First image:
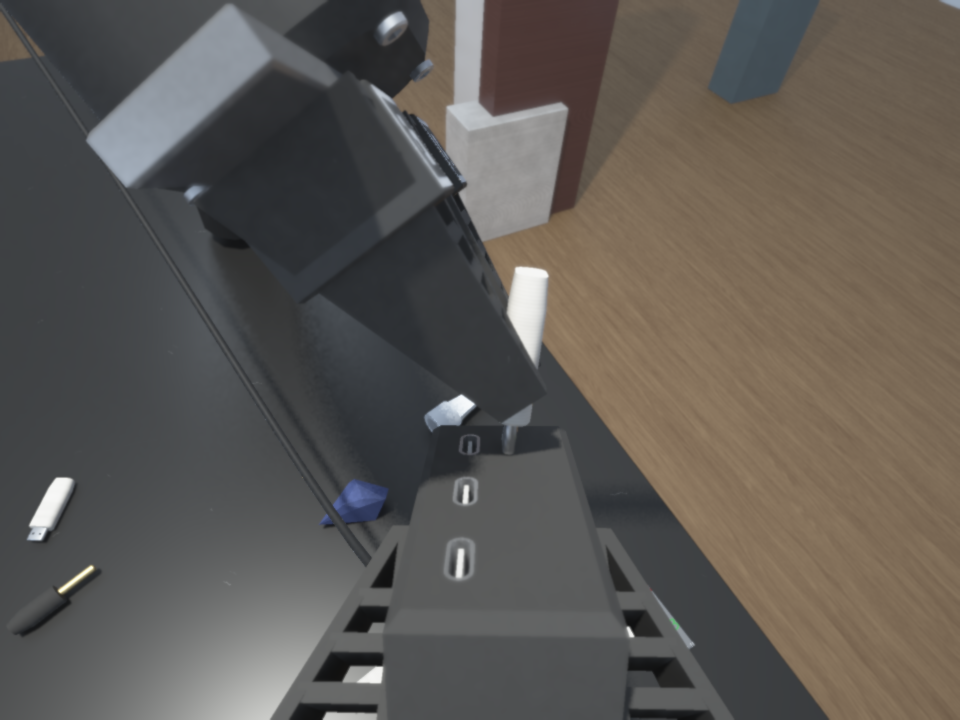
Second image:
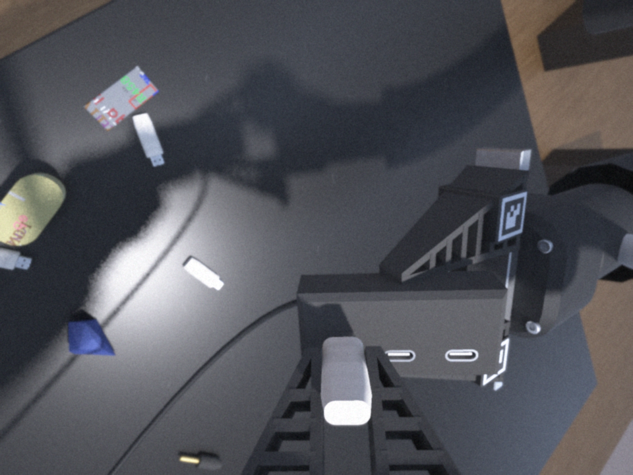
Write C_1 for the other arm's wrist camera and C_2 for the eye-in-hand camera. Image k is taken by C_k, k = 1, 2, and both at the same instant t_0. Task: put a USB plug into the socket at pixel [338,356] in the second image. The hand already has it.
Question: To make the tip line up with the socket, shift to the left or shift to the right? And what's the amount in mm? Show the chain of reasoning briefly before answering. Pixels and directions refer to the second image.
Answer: Tip at (341, 335), socket at (338, 356)
Gap along the axis ≈ 0.4 mm
Pushed straight in, it lands at (341, 335)
Its miss has a component of 3.7 px to the right
Scale that way ≈ 3.17 px/mm
Offset = 3.7 / 3.17 = 1.2 mm
Answer: left, 1.2 mm
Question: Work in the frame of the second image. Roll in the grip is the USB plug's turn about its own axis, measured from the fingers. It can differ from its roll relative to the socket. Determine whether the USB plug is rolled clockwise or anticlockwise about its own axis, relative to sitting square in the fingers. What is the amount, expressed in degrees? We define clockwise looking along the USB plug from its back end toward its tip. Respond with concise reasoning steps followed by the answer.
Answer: Across its tip, its midline runs from (328, 336) to (355, 335)
Square in the fingers, that would run from (328, 336) to (355, 335)
So it's rolled about 0°
Answer: 0°
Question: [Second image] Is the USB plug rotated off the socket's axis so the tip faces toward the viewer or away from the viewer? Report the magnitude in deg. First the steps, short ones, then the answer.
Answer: Tip at (341, 335)
30 mm back along its center line: (346, 396)
If it were straight, that would be at (342, 407)
The difference has a component of 11.2 px toward the viewer
At about 3.45 px/mm, that's 11.2 / 3.45 = 3.2 mm
Its back end leans asin(3.2 / 30) = 6° that way, so its tip points away from the viewer
Answer: away, 6°
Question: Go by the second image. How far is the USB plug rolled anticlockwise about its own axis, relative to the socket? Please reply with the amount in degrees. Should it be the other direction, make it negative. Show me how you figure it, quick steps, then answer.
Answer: Across its tip, its midline runs from (328, 336) to (355, 335)
Matched to the socket, that would run from (328, 336) to (355, 335)
So it's rolled about 0°
Answer: 0
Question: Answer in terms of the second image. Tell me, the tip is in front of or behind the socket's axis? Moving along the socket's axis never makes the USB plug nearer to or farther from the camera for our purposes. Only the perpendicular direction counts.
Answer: in front
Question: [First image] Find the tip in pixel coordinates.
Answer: (507, 445)
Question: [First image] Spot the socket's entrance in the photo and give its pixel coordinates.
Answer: (469, 444)
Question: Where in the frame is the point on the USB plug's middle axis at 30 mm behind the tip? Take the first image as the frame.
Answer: (527, 303)
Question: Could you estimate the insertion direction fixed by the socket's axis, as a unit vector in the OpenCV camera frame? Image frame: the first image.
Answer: [0.00, 0.96, 0.28]
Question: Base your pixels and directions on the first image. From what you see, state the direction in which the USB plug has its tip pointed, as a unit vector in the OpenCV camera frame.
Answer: [-0.11, 0.94, 0.31]
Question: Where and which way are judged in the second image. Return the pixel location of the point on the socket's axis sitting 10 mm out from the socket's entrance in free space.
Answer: (338, 377)
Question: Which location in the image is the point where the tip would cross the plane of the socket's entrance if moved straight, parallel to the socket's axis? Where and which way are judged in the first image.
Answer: (507, 447)
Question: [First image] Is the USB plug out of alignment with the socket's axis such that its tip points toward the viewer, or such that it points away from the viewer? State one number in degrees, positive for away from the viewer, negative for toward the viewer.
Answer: 2
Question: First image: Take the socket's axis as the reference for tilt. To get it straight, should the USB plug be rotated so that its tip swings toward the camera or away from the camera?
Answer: Toward the camera
